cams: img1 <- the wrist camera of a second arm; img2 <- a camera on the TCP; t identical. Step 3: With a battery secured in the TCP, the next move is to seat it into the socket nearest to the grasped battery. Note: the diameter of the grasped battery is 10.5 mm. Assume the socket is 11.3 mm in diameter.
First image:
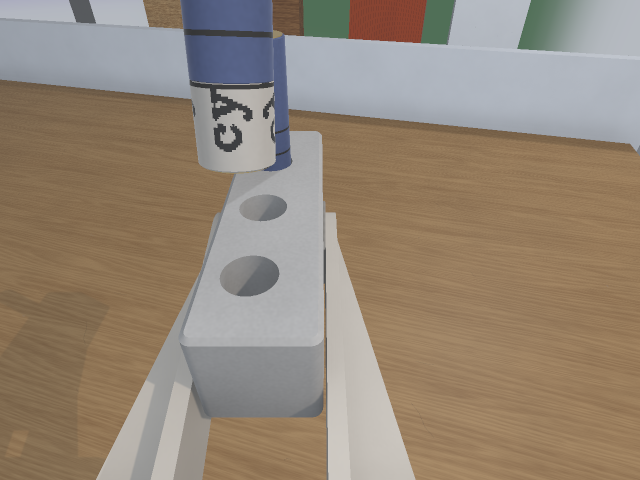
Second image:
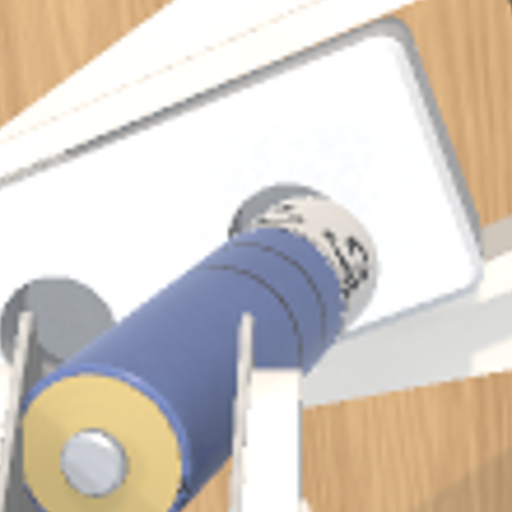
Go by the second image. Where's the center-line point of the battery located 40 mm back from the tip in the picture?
(124, 435)
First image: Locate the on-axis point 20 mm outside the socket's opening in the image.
(235, 183)
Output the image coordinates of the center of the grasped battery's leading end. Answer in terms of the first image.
(237, 163)
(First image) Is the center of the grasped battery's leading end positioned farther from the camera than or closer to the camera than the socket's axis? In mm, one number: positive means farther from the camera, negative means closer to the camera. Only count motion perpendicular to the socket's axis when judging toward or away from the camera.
-5.3
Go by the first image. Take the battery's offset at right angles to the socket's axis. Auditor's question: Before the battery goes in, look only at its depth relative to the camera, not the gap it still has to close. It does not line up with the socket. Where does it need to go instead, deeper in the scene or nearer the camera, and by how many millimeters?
Deeper in the scene, 5.3 mm
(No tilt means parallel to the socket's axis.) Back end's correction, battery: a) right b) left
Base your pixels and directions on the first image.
b
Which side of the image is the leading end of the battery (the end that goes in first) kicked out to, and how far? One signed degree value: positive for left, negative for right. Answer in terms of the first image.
4.3°
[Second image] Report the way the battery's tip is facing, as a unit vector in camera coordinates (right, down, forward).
[0.28, -0.38, 0.88]
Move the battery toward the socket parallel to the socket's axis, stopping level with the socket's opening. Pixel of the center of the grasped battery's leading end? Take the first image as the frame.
(256, 294)
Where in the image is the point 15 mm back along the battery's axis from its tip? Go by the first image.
(229, 42)
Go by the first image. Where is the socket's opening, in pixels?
(249, 274)
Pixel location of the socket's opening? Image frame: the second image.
(289, 246)
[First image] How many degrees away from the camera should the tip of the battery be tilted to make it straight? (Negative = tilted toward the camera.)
10.9°
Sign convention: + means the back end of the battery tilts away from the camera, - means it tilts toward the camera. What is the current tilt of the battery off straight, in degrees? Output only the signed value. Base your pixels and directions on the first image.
+10.9
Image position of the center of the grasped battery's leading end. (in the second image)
(312, 264)
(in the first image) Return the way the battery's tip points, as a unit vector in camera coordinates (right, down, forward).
[-0.03, 0.89, 0.46]
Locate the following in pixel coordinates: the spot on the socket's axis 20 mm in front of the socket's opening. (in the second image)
(268, 294)
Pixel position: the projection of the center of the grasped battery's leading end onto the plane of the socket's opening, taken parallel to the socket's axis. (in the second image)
(332, 206)
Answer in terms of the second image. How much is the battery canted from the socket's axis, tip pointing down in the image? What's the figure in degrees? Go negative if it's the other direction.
-2.8
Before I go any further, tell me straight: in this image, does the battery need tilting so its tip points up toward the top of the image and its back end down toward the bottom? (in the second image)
No
